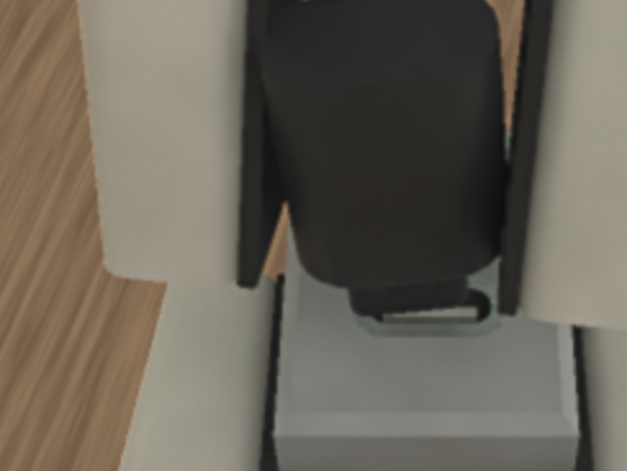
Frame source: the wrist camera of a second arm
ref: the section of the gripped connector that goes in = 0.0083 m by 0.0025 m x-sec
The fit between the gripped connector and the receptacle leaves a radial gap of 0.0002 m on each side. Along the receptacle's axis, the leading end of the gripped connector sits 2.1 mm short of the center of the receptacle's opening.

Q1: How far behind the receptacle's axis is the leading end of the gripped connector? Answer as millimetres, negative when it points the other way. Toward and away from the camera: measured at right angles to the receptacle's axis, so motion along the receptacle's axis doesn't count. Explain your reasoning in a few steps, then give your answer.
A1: Leading end at (409, 299), receptacle at (429, 306)
Gap along the axis ≈ 2.1 mm
Pushed straight in, it lands at (409, 316)
Its miss has a component of 9.9 px toward the viewer
Scale that way ≈ 12.05 px/mm
Offset = 9.9 / 12.05 = 0.8 mm
Answer: -0.8
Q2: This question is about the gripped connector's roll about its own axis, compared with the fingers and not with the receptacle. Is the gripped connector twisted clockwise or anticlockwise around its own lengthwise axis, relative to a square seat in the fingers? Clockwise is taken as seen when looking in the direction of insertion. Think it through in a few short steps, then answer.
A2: Across its leading end, its midline runs from (350, 305) to (468, 293)
Square in the fingers, that would run from (351, 296) to (468, 302)
So it's rolled about 10° anticlockwise
Answer: Anticlockwise
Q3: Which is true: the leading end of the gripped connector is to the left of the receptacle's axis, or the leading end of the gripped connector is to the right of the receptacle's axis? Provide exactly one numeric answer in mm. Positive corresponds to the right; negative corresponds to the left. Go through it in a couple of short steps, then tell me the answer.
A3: Leading end at (409, 299), receptacle at (429, 306)
Gap along the axis ≈ 2.1 mm
Pushed straight in, it lands at (409, 316)
Its miss has a component of 20.0 px to the left
Scale that way ≈ 14.2 px/mm
Offset = 20.0 / 14.2 = 1.4 mm
Answer: -1.4
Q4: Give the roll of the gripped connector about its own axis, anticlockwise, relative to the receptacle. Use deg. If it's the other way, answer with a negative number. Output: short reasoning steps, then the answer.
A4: Across its leading end, its midline runs from (350, 305) to (468, 293)
Matched to the receptacle, that would run from (350, 301) to (468, 297)
So it's rolled about 5° anticlockwise
Answer: 5
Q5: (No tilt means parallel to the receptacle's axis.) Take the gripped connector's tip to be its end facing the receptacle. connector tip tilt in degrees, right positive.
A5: 3
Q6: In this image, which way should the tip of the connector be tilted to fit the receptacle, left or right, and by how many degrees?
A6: Left, 3 degrees
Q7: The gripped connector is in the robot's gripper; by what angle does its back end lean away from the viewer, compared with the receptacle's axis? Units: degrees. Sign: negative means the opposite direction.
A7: 1
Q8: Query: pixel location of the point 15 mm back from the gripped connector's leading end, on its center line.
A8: (393, 164)
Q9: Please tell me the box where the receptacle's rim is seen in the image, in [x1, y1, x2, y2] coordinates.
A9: [368, 288, 491, 324]
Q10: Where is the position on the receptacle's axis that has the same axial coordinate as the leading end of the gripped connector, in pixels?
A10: (429, 289)
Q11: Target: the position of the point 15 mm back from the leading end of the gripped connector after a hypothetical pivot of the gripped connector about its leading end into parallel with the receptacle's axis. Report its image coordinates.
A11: (407, 165)
